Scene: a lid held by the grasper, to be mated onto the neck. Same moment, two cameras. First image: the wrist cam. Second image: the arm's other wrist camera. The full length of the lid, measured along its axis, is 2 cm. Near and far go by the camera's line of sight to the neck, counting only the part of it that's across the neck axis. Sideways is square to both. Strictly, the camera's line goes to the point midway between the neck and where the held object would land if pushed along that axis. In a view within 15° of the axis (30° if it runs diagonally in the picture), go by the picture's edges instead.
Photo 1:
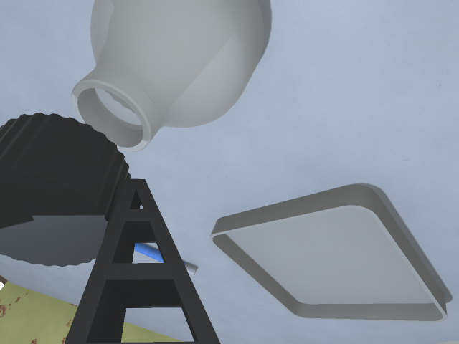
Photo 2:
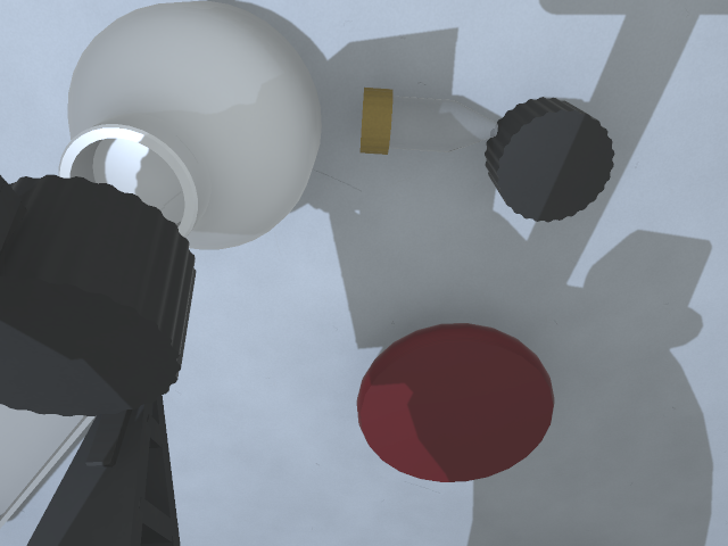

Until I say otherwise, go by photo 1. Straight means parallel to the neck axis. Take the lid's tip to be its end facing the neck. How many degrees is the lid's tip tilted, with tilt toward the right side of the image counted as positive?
-10°

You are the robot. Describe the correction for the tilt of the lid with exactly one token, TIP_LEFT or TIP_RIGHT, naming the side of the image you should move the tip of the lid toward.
TIP_RIGHT

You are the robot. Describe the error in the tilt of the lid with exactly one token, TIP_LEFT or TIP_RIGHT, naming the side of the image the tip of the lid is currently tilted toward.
TIP_LEFT

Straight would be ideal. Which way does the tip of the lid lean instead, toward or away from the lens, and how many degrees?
Away from the lens, 17°

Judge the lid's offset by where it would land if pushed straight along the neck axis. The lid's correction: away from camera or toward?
Away from the camera.

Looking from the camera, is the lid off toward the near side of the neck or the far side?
Near side

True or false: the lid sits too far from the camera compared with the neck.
False
